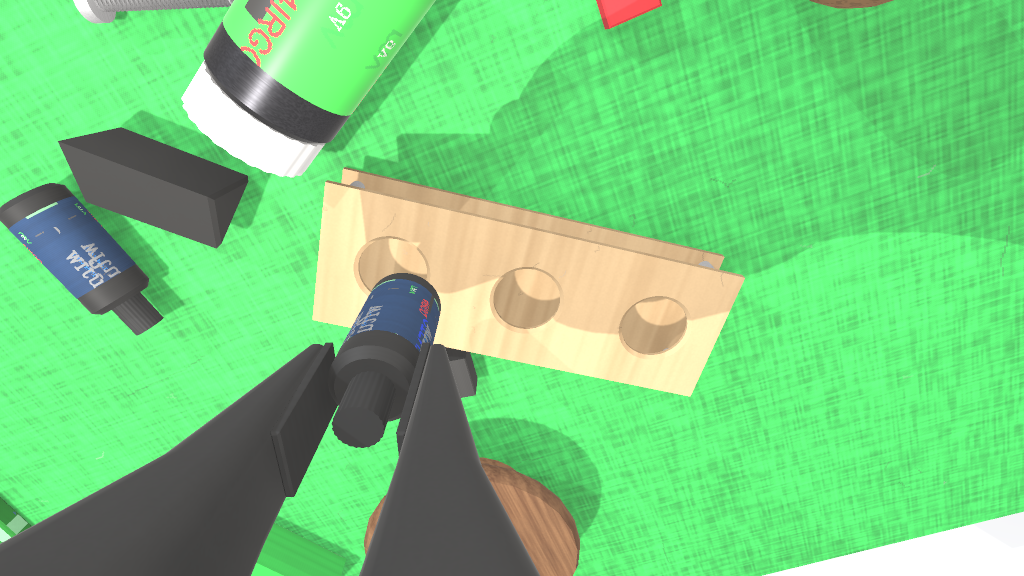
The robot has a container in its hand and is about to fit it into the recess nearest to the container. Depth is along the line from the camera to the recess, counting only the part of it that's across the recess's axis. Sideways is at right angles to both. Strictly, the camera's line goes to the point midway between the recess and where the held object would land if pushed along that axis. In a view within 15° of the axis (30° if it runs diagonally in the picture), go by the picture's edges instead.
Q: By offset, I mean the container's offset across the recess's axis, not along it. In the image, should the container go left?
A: Yes
